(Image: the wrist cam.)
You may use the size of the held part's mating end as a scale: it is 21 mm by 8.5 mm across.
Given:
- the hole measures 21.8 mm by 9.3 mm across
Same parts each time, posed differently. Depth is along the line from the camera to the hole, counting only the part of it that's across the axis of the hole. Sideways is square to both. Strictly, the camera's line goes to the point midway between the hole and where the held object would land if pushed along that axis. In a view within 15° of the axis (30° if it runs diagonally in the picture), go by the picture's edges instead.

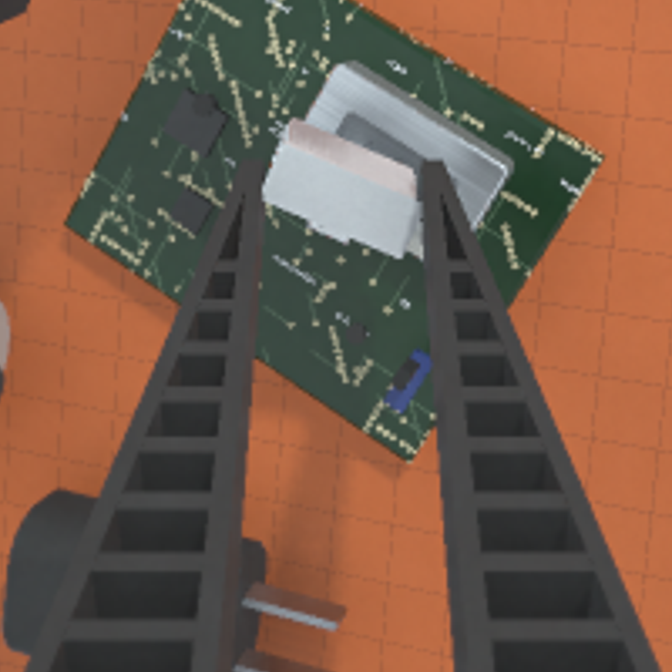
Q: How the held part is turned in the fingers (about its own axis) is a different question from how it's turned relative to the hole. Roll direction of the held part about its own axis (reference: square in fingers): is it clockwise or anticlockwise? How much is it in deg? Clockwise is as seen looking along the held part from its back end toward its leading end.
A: Clockwise, 24.2°

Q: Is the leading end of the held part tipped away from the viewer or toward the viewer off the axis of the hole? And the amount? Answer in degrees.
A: Away, 10.8°

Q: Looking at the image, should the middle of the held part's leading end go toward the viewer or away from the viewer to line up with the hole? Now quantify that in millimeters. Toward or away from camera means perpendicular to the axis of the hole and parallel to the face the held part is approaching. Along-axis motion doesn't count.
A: Toward, 3.2 mm

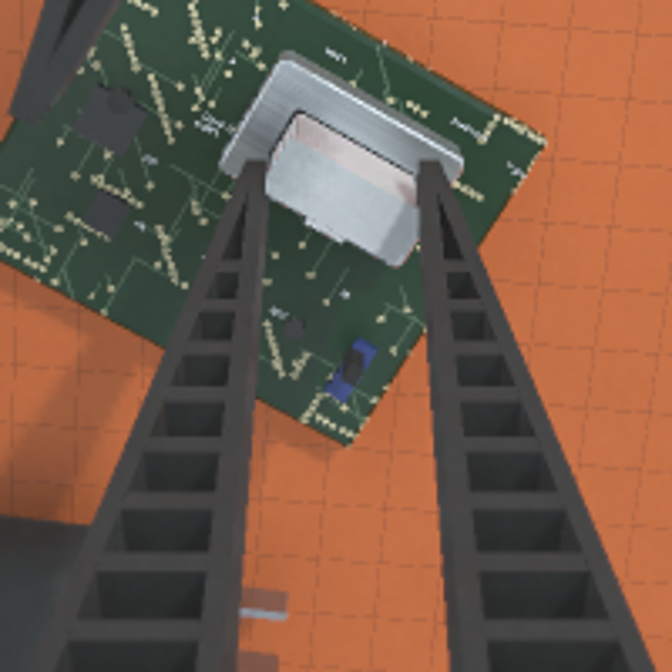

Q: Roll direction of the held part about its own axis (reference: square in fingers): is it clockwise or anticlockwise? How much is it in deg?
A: Clockwise, 30.5°

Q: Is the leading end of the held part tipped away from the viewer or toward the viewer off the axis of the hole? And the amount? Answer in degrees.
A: Away, 0.1°

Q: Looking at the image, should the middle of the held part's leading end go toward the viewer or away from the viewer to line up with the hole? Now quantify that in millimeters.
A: Toward, 0.1 mm

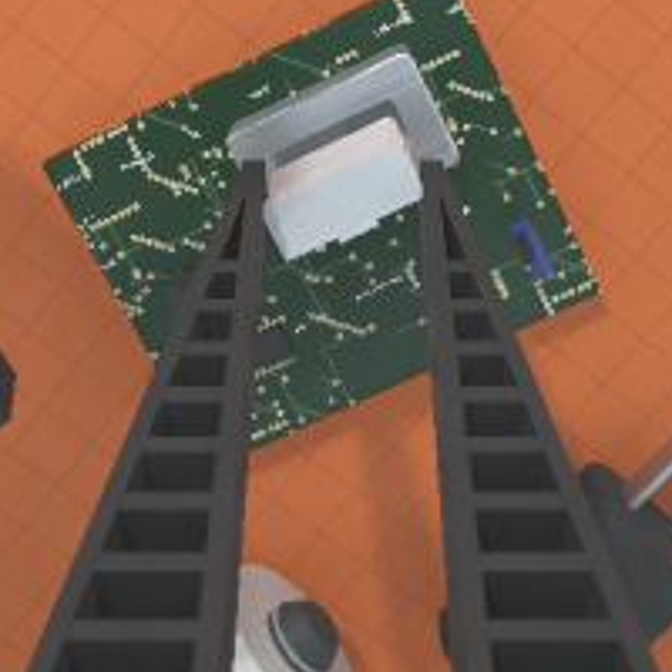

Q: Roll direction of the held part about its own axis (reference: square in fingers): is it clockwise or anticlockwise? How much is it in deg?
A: Anticlockwise, 26.3°

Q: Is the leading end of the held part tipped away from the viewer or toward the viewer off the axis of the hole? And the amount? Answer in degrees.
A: 0.0°

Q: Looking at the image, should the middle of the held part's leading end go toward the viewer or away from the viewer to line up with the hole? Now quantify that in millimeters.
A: Away, 0.2 mm

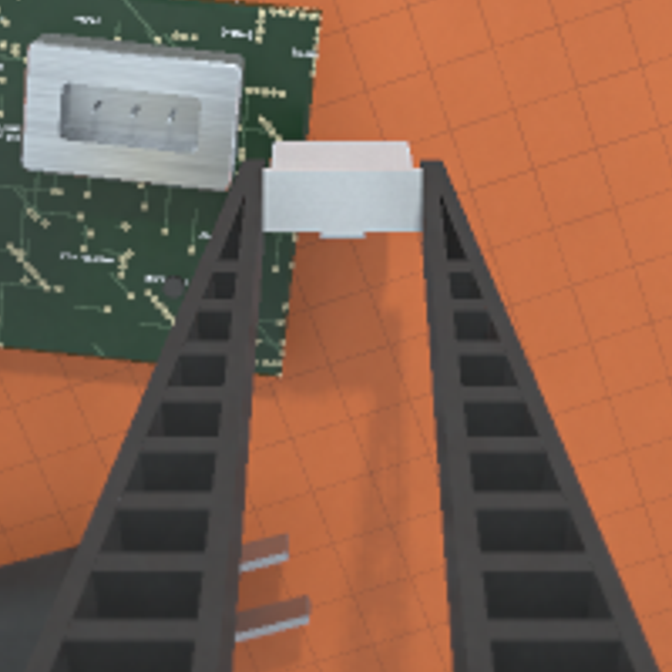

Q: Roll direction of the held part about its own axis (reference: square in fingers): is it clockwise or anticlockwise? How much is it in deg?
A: 0.0°
